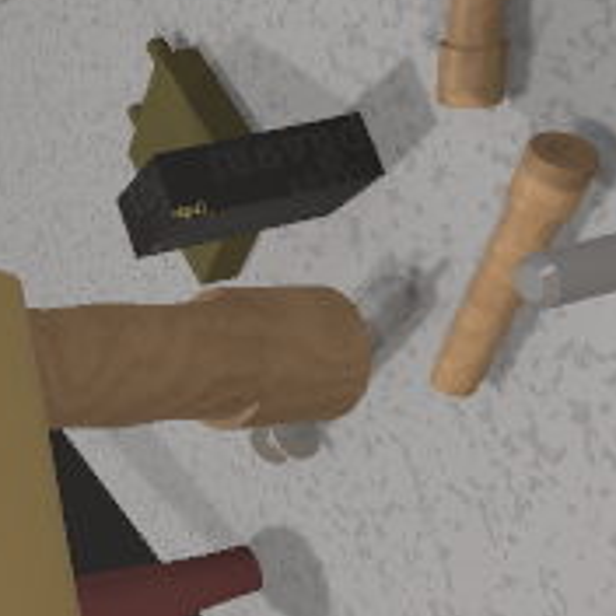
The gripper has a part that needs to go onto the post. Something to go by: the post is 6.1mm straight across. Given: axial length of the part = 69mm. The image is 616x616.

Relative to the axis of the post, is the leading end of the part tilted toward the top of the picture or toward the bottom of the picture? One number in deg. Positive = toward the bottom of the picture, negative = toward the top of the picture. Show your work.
Leading end at (320, 352)
30 mm back along its center line: (64, 368)
If it were straight, that would be at (39, 424)
The difference has a component of 47.3 px toward the top of the picture
At about 11.07 px/mm, that's 47.3 / 11.07 = 4.3 mm
Its rear end leans asin(4.3 / 30) = 8° that way, so its leading end points toward the bottom of the picture
=> 8

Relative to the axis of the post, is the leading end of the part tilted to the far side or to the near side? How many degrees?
far side, 14°
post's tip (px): (529, 283)
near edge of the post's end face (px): (542, 280)
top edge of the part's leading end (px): (308, 286)
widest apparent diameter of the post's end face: 39 px
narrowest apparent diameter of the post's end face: 27 px
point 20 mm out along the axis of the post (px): (362, 325)
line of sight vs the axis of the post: 50°
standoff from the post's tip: 26.0 mm
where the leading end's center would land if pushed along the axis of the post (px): (540, 296)
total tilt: 17°
